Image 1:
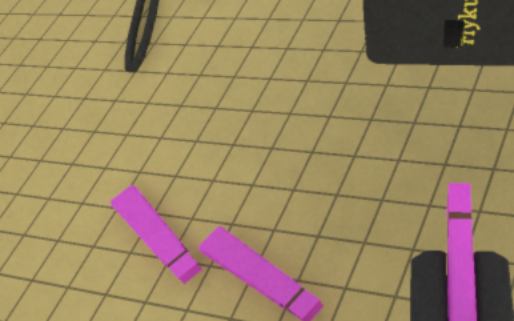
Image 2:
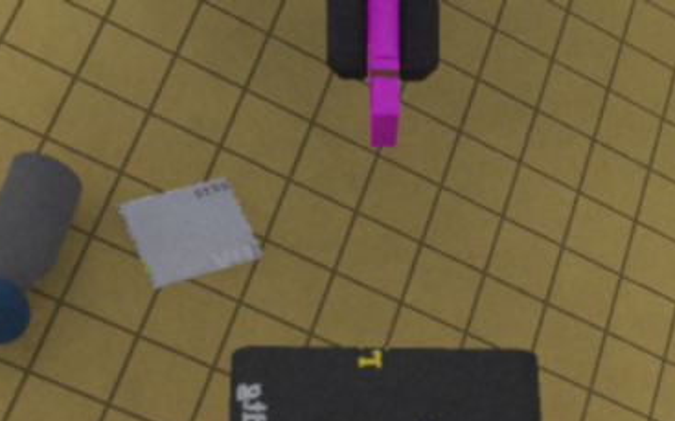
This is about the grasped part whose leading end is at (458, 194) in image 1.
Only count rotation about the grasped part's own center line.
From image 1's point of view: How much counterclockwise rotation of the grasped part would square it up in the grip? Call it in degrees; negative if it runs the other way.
0
